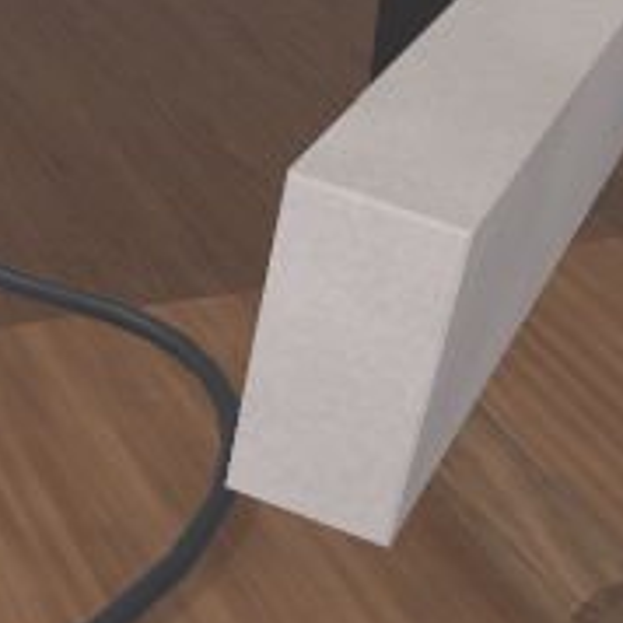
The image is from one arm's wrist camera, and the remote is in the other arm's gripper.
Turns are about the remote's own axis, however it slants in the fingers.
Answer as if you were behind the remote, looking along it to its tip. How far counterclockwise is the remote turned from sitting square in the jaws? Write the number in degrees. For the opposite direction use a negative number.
6

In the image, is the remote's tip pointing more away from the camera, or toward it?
toward
